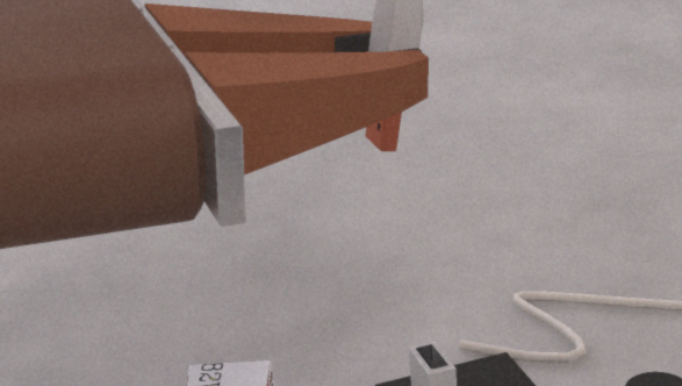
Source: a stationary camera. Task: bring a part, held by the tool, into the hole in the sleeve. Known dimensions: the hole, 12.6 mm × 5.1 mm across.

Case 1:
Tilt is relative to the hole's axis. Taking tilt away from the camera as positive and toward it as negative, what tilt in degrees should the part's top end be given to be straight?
-5°

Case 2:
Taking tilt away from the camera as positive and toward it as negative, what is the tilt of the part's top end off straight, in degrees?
+5°

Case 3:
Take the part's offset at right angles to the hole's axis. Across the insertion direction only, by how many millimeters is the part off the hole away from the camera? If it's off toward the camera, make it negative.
+7.5 mm

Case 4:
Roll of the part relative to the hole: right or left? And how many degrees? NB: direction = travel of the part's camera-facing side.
right, 1°

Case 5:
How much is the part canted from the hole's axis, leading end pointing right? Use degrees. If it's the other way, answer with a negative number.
-12

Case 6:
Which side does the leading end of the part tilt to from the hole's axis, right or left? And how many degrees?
left, 12°
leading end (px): x=380, y=144
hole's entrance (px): x=431, y=356
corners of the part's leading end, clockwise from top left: x=364, y=136, x=380, y=136, x=396, y=151, x=380, y=151
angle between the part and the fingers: 98°
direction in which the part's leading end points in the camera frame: [-0.10, 0.91, 0.40]
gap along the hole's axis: 61.3 mm
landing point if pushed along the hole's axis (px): x=396, y=345
